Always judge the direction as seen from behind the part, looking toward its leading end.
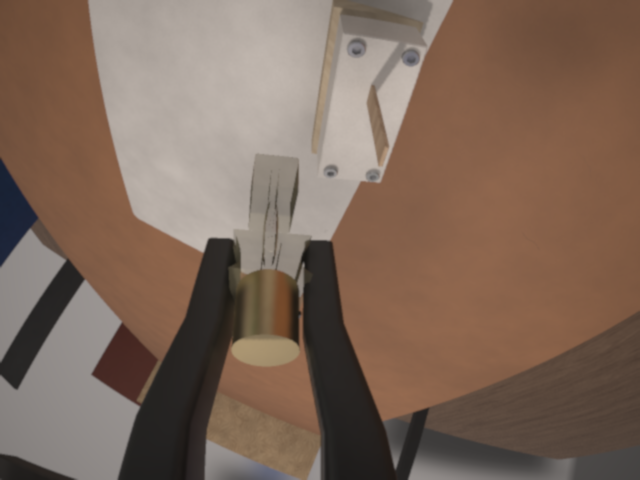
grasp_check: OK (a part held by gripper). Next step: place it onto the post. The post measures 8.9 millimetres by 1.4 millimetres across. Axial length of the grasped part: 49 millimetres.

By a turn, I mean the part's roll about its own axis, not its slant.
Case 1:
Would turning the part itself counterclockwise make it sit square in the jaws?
yes
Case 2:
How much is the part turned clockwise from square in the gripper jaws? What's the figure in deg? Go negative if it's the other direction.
+9
